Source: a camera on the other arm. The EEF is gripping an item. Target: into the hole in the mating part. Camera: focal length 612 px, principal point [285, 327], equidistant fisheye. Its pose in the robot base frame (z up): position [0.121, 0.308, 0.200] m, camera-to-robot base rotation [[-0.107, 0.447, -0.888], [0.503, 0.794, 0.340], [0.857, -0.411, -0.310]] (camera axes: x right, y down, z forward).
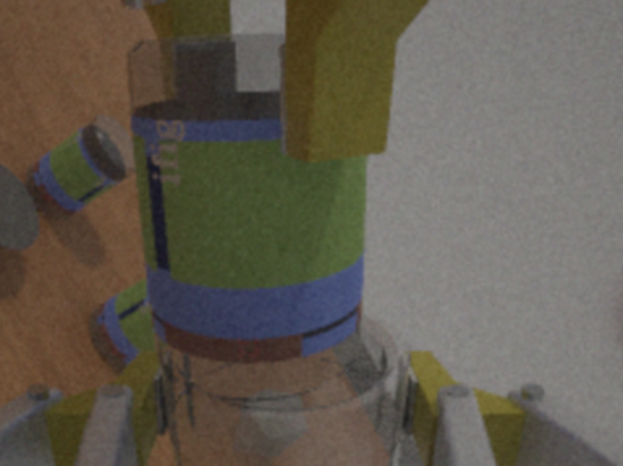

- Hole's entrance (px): [285, 345]
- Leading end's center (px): [258, 349]
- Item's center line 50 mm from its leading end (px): [248, 90]
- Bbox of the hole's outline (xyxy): [182, 303, 387, 402]
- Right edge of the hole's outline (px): [386, 344]
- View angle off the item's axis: 60°
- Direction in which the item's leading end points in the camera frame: [0.02, 0.88, 0.47]
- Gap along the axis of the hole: 1 mm
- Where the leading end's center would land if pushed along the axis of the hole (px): [258, 352]
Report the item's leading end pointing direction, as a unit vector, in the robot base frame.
[-0.02, 0.87, -0.49]
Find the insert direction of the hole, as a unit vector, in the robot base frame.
[0.00, 0.86, -0.51]
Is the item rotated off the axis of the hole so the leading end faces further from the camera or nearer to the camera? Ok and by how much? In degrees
Further, 1°
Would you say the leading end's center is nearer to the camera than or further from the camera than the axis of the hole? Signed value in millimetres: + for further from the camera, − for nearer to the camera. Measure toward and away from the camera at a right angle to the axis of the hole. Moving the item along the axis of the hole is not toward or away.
-3
